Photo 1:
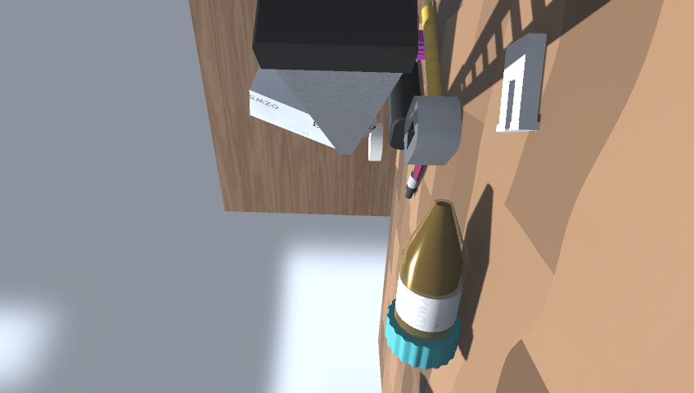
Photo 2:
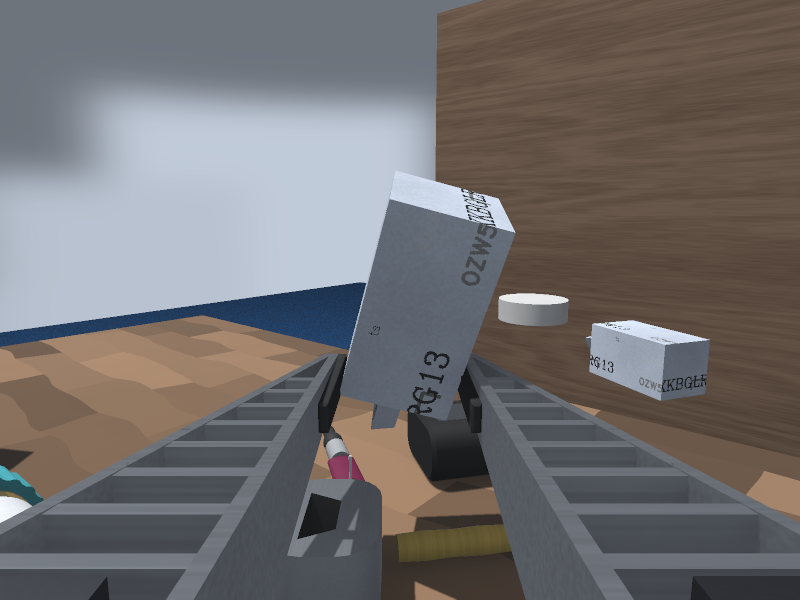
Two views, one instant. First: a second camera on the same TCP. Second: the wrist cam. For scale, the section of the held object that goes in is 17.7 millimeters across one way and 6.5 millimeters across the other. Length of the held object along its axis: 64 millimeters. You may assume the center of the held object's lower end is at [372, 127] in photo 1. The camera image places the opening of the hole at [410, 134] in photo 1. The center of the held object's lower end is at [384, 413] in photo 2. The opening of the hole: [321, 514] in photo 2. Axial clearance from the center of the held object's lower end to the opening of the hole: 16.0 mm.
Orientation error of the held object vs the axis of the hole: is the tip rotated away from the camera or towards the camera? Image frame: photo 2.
Away
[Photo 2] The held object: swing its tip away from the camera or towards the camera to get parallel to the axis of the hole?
Towards
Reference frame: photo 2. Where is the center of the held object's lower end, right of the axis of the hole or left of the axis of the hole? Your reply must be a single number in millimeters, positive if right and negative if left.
16.6
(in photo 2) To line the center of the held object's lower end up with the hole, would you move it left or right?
Left
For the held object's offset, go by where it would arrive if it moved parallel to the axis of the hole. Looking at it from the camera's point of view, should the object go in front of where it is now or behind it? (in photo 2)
front
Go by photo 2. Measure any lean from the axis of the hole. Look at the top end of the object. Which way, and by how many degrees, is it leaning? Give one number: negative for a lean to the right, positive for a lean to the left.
-13.3°
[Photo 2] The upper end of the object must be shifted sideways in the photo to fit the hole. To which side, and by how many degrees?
Left, 13.3°
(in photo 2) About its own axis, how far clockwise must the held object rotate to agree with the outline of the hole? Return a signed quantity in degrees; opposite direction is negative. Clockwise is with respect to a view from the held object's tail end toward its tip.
0.0
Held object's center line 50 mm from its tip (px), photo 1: [285, 91]
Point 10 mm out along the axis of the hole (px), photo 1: [388, 133]
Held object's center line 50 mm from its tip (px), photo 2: [433, 252]
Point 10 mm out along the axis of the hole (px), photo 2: [320, 475]
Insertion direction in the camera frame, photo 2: [0.00, 0.99, 0.16]
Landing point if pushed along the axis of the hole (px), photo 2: [384, 465]
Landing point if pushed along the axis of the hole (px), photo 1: [401, 128]
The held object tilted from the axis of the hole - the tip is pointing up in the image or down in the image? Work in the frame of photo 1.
Down
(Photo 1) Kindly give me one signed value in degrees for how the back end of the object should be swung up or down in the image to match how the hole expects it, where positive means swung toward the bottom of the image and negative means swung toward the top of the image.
+20.0°
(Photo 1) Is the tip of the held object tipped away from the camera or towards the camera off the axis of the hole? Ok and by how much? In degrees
Away, 8.6°
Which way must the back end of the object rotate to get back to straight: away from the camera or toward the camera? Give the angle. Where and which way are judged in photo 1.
Away from the camera, 8.6°
